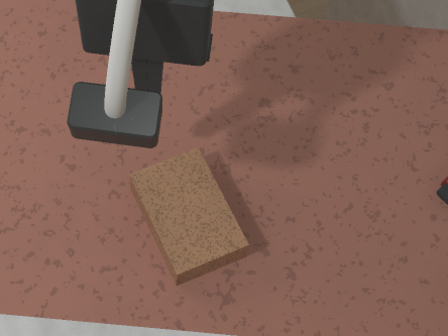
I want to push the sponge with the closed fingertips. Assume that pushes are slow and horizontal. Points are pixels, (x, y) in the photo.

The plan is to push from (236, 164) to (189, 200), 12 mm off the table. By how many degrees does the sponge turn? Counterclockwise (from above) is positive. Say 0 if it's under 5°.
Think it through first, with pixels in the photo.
In the photo, it goes mostly left.
The center of mass is at (187, 215).
The push's line passes above the center of mass.
Pushing left, above the center of mass, turns it counterclockwise.
Answer: 16
